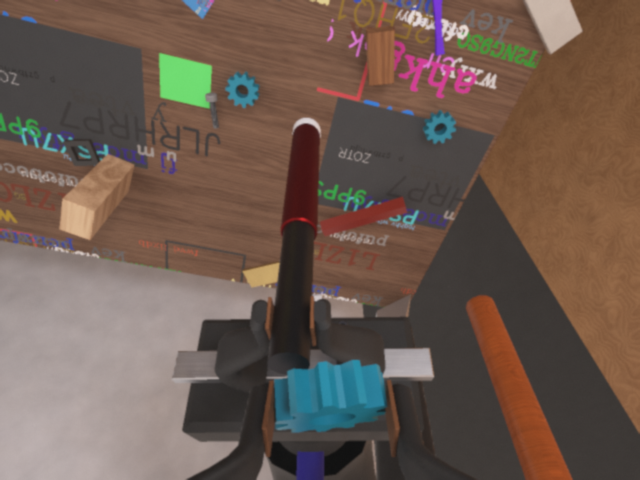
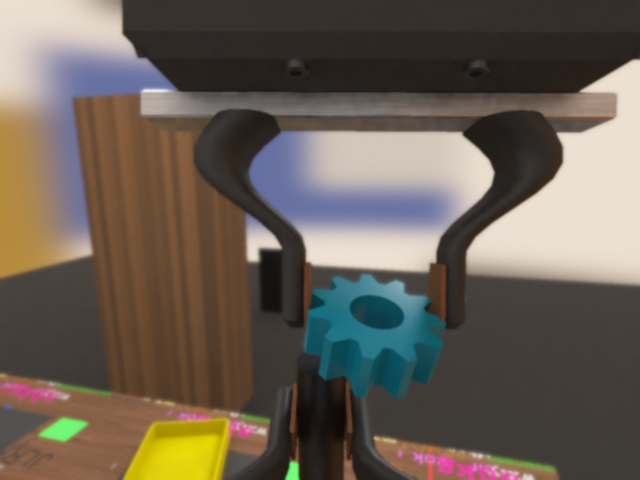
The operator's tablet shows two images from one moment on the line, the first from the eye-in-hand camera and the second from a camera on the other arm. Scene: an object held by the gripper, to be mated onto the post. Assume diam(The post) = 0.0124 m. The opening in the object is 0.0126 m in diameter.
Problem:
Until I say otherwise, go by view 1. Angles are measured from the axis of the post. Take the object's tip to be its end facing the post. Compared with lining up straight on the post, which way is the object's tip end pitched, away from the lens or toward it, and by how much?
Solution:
Toward the lens, 12°

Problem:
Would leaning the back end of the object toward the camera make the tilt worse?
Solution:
No

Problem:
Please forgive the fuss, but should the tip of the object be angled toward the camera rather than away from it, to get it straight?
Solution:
No

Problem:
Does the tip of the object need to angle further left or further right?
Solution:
Further right

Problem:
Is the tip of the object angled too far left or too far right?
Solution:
Too far left

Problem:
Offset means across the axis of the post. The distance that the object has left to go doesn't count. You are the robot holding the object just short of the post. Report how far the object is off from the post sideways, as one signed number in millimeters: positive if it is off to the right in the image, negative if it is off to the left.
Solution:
+11 mm
